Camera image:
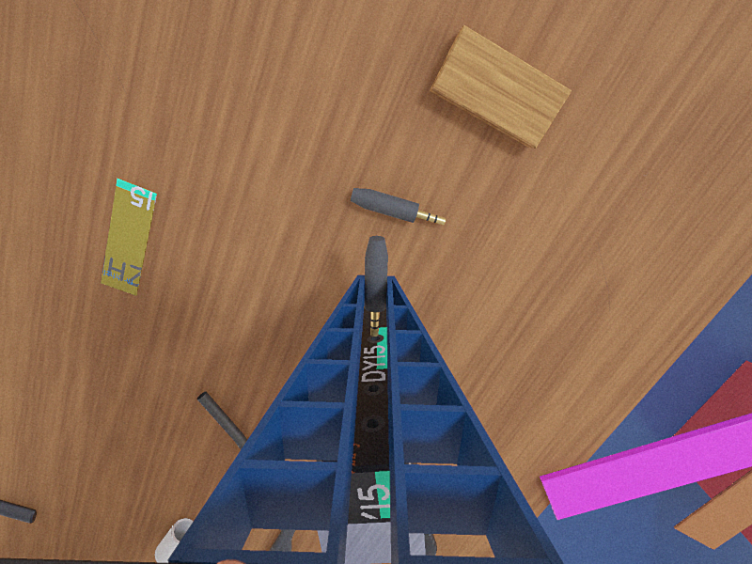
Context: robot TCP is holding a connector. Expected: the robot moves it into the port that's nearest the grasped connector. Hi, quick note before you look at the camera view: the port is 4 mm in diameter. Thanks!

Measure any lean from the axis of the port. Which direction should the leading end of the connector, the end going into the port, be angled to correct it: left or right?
right
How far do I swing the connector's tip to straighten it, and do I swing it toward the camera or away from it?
5°, toward the camera
